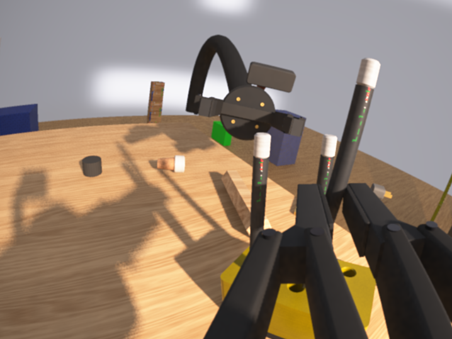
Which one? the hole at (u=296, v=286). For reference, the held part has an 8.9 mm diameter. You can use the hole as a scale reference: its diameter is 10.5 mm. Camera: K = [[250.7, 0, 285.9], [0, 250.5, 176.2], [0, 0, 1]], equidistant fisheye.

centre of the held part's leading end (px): [302, 287]
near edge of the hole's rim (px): [295, 291]
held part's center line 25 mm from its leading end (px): [313, 256]
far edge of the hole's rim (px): [297, 281]
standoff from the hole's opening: 9.7 mm
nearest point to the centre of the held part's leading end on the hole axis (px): [297, 275]
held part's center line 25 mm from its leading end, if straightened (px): [308, 256]
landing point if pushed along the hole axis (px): [300, 297]
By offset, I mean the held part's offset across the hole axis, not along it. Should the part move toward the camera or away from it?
away
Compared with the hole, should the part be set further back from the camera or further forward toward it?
Further back
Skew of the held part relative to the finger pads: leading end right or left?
left
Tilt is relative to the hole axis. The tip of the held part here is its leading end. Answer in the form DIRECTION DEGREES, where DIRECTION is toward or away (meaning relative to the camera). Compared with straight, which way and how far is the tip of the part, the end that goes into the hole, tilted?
toward 2
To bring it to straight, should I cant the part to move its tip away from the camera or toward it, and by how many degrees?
Tip away from the camera, 2°
